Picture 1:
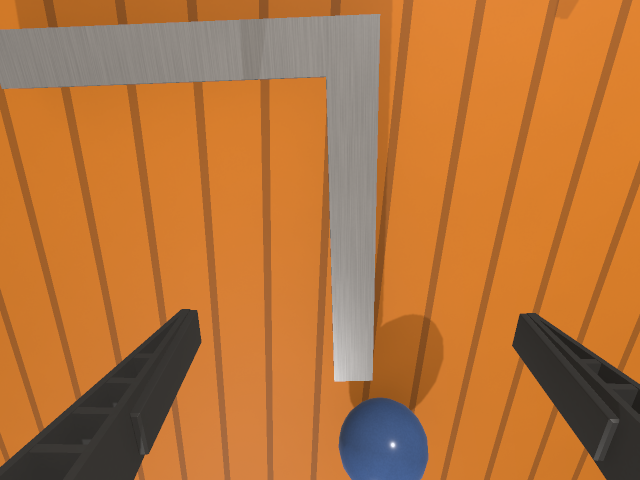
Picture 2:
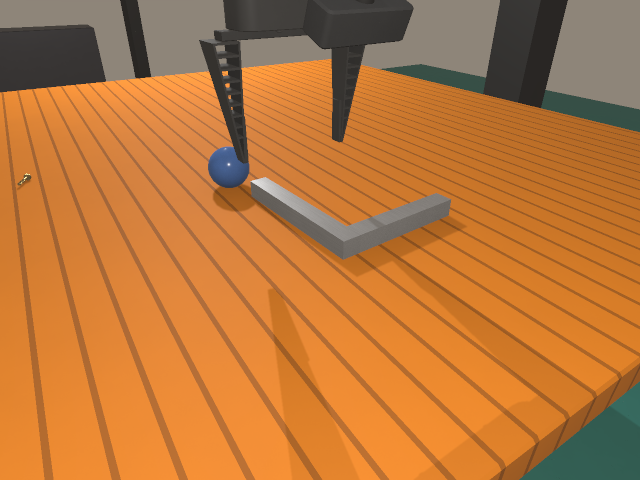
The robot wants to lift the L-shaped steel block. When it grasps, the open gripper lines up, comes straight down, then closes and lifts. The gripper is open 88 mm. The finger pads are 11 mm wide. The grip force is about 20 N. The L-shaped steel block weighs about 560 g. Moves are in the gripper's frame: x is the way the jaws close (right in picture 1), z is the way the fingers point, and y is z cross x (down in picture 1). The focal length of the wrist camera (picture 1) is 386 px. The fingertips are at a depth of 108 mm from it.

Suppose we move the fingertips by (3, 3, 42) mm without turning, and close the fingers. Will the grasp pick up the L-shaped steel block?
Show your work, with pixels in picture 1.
Open fingertips: (241, 269) and (471, 271)
Their height above the table: 21 mm
Way in: clear.
Between the pads: nothing. They close 5 mm short of it.
Answer: No

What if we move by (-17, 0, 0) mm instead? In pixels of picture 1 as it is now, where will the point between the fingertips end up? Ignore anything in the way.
(297, 326)

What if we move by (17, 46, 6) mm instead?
(401, 432)

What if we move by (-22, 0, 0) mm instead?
(278, 326)

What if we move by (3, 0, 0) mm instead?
(368, 327)

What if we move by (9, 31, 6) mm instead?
(377, 396)

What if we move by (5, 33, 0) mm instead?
(368, 415)

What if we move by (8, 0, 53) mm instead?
(367, 250)

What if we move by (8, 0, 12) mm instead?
(378, 305)
